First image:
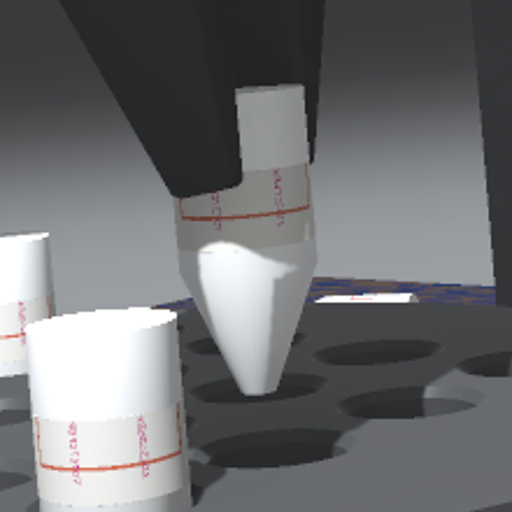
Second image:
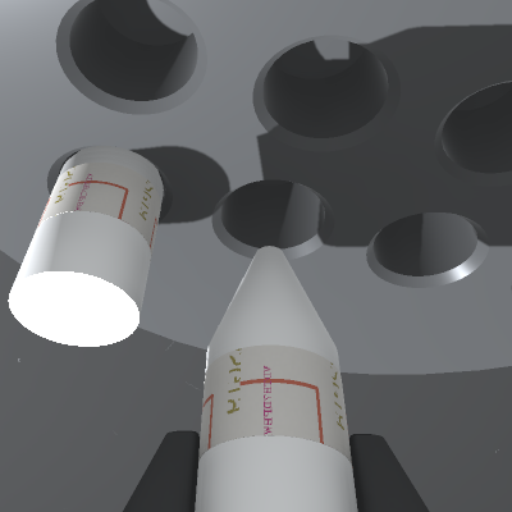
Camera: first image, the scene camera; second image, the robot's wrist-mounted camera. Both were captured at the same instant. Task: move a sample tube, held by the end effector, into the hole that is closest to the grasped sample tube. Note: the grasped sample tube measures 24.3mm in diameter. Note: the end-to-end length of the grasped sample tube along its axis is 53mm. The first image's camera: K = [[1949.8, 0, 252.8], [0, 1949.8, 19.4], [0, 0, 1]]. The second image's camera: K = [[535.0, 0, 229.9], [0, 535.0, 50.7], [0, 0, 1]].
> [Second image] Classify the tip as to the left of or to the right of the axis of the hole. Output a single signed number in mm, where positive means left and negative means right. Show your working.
Tip at [269, 254], hole at [272, 223]
Gap along the axis ≈ 10.2 mm
Pushed straight in, it lands at [268, 217]
Its miss has a component of 3.9 px left
Scale that way ≈ 4.23 px/mm
Offset = 3.9 / 4.23 = 0.9 mm
Answer: 0.9
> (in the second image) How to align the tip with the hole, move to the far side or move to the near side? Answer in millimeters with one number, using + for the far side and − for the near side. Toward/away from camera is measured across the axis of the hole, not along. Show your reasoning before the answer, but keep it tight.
The second image: tip at [269, 254], hole at [272, 223]
The first image: tip at [259, 391], hole at [276, 447]
Let g be the gap along the axis, d the offset away from the second image's camera, and s the offset to the right in the second image
s ≈ -0.9 mm
In the second image it looks 6.7 mm out along the axis: 0.77 g + 0.63 d = 6.7
In the first image it looks -2.1 mm across the axis (right is positive): 0.9 d + 0.44 s = -2.1
Solving: g = 10.3 mm, d = -1.9 mm
Answer: 1.9
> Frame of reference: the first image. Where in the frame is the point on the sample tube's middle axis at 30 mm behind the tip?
[244, 220]
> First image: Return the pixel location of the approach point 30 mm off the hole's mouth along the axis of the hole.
[261, 277]
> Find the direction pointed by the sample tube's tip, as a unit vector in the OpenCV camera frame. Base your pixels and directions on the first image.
[0.08, 1.00, 0.01]
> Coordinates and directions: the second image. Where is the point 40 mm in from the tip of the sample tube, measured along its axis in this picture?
[274, 474]
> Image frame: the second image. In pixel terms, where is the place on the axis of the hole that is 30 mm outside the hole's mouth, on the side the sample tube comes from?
[276, 350]
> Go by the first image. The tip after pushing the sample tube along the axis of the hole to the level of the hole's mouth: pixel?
[263, 448]
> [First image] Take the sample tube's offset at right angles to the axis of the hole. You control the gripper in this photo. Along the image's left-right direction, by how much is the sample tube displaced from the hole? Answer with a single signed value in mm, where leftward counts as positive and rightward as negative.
+2.1 mm
